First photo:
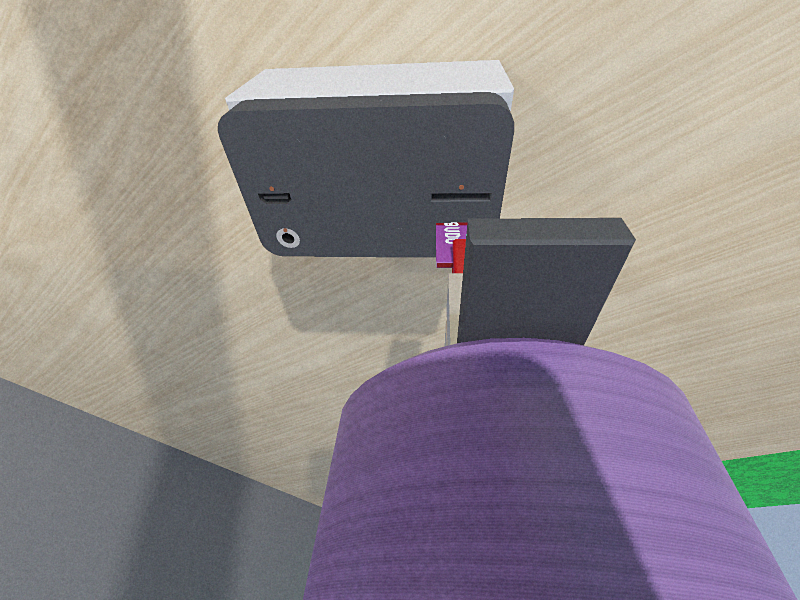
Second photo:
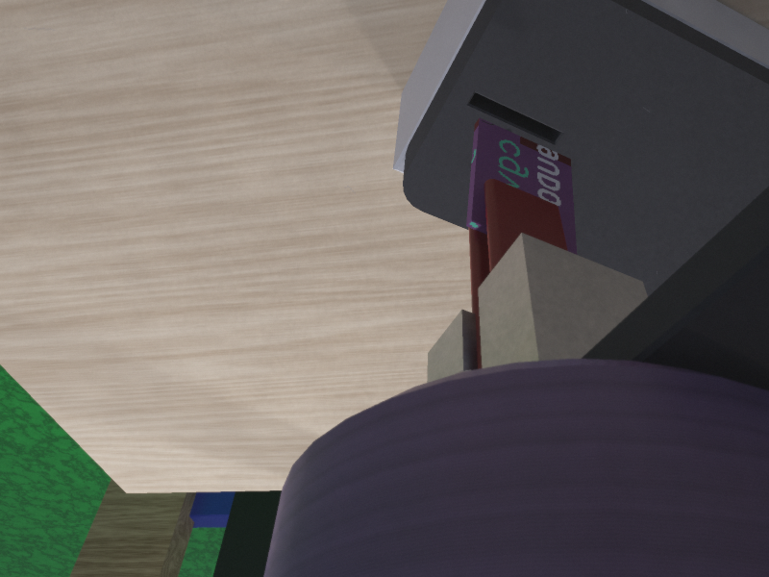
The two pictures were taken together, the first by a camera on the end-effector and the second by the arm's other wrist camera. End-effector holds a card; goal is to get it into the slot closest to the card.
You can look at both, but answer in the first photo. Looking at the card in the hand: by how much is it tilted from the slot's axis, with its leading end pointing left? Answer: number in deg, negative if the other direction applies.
2
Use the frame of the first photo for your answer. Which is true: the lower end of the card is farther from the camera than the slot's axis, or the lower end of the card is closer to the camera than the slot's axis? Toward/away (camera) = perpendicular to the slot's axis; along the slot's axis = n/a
farther
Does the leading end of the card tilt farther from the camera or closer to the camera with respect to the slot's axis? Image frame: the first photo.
farther
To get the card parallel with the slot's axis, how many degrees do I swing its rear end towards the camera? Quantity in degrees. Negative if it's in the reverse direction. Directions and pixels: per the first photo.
-9
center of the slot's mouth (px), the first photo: (460, 197)
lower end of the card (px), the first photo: (465, 224)
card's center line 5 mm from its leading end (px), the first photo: (466, 230)
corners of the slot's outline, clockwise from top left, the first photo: (431, 194), (490, 193), (489, 200), (431, 200)
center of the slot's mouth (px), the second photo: (515, 118)
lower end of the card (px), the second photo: (523, 141)
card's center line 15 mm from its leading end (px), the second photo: (523, 186)
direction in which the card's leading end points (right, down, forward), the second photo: [0.14, -0.79, 0.60]
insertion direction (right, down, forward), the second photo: [0.07, -0.70, 0.71]
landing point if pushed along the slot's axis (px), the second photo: (517, 106)
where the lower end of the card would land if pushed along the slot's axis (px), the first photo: (463, 203)
